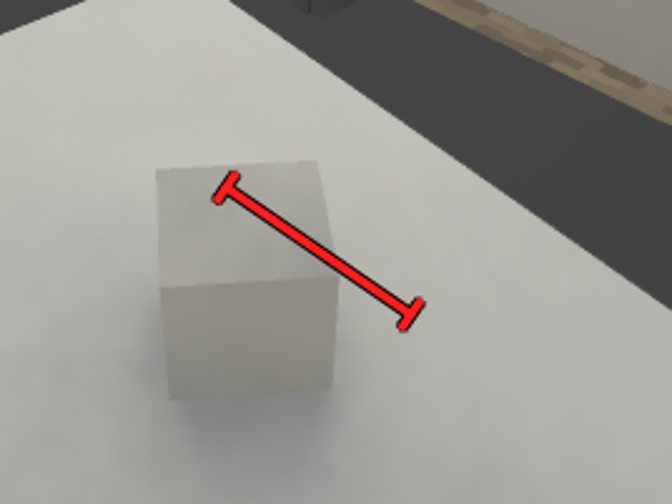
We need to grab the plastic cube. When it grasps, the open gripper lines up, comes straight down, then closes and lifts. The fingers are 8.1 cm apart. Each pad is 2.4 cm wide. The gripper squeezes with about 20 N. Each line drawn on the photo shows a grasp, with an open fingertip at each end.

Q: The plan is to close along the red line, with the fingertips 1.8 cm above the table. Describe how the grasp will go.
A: It slips out as the fingers close.
